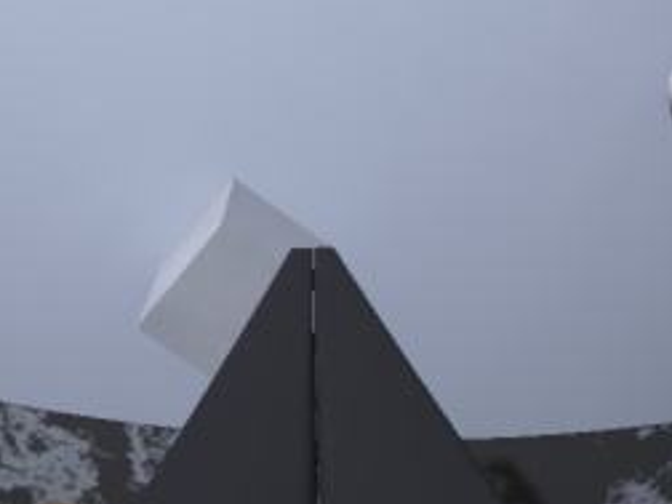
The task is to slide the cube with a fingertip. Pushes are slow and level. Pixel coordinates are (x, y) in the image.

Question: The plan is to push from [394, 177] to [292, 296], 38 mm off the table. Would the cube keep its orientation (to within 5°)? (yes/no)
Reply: no
